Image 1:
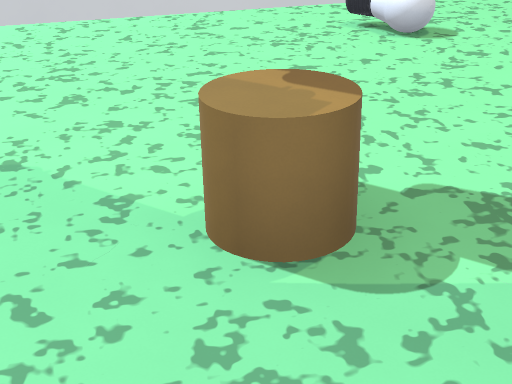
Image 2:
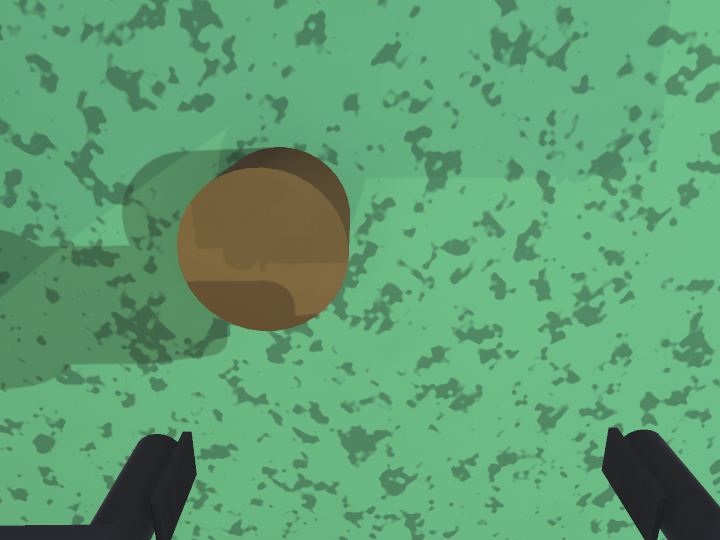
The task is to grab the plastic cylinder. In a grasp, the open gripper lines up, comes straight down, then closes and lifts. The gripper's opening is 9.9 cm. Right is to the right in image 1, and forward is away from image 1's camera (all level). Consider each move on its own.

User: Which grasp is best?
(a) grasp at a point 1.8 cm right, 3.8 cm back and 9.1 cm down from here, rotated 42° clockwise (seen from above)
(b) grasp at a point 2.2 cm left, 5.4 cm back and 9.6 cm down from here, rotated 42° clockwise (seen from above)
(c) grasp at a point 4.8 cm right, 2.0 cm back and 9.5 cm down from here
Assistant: (a)

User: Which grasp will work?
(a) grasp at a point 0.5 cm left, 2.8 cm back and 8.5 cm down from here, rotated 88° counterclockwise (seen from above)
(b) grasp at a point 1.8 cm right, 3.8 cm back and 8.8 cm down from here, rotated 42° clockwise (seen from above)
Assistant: (b)

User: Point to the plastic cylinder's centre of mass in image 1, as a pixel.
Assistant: (280, 160)
